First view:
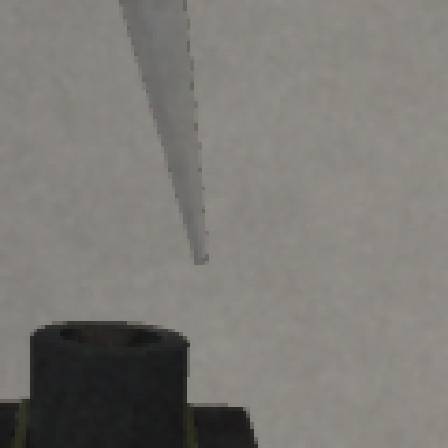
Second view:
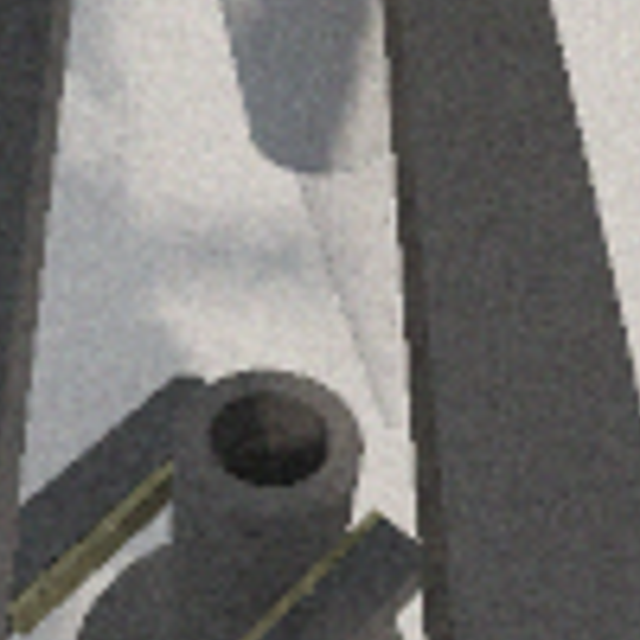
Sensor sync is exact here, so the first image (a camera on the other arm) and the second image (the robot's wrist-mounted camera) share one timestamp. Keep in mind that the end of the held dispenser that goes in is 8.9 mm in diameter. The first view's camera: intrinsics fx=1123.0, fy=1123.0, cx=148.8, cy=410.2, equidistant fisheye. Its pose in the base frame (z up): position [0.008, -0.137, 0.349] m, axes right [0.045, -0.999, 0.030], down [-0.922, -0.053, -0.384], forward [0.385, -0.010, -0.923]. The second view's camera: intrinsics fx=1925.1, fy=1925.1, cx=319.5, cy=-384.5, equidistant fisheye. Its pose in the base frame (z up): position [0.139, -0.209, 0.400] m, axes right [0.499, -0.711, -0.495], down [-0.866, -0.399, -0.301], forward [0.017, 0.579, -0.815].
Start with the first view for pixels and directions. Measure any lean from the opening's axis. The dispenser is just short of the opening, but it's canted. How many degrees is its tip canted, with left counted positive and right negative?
-14°

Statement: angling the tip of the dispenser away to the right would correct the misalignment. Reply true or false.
false

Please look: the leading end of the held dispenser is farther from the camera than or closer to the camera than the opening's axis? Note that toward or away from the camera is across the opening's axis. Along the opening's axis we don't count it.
Farther

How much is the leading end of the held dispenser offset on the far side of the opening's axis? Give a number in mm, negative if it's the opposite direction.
+5.5

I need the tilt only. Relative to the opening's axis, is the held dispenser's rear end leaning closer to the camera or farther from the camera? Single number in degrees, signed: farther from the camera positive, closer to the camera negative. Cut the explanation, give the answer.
-6

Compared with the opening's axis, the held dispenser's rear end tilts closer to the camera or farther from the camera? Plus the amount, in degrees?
Closer, 6 degrees
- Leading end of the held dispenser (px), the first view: [201, 261]
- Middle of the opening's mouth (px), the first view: [110, 335]
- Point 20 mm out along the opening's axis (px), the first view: [118, 169]
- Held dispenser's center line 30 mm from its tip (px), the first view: [157, 21]
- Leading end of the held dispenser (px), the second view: [392, 422]
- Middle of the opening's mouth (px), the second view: [270, 438]
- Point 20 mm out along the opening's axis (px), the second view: [284, 316]
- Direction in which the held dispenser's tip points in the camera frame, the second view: [0.15, 0.90, 0.40]
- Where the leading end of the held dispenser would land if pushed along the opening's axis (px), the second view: [382, 472]
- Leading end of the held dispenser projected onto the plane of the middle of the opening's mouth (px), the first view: [197, 331]

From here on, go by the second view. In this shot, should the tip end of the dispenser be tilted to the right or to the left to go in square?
It should be tilted to the left.

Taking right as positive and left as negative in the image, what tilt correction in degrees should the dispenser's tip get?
-14°
